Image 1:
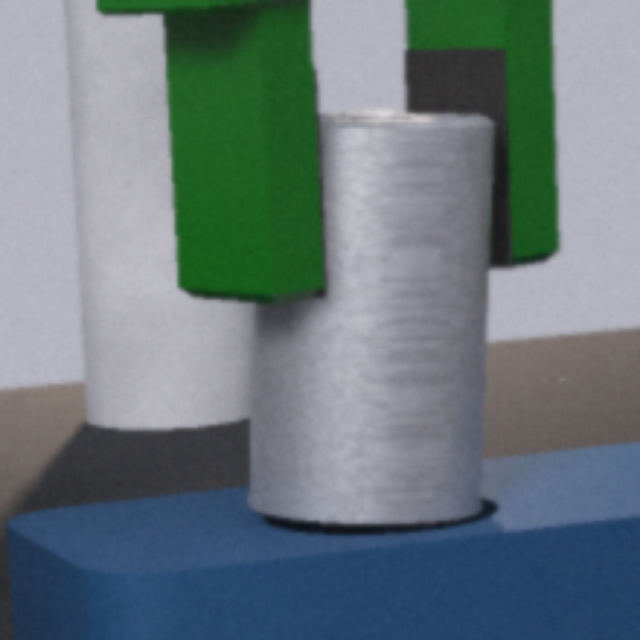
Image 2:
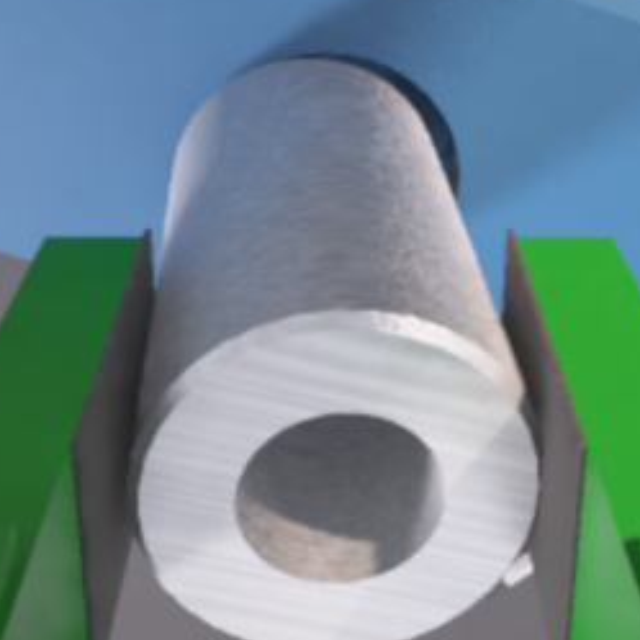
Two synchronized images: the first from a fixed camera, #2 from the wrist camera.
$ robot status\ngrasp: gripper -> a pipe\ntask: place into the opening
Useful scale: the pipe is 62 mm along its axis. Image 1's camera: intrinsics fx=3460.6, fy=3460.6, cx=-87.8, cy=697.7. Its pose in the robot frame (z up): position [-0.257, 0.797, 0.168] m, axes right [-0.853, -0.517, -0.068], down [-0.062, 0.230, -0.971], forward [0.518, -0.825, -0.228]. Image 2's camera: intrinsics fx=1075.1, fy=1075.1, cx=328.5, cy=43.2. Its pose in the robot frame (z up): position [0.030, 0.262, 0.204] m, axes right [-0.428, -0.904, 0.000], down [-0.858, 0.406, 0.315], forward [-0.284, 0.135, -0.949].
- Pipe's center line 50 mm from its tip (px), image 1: [373, 192]
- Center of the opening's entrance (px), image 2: [327, 178]
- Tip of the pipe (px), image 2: [305, 182]
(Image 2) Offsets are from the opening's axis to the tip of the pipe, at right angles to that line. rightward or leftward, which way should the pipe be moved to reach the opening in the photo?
rightward
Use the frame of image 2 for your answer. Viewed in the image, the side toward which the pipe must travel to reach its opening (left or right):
Right
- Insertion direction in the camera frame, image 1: [0.07, 0.97, 0.23]
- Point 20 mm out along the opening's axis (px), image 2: [327, 247]
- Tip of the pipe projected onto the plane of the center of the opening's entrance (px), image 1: [365, 515]
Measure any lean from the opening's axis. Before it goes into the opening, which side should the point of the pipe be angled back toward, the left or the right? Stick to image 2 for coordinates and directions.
It should be angled back toward the right.
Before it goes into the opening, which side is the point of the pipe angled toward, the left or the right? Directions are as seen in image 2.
It's angled toward the left.
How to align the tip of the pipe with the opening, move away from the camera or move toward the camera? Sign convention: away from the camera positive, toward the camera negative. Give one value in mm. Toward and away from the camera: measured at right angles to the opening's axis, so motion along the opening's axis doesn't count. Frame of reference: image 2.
0
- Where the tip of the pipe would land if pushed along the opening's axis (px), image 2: [305, 177]
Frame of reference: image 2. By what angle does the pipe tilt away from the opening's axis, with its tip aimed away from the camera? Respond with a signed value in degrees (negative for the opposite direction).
-1
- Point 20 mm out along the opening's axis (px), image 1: [375, 389]
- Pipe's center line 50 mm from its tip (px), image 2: [331, 412]
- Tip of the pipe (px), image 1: [365, 506]
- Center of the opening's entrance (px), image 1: [380, 512]
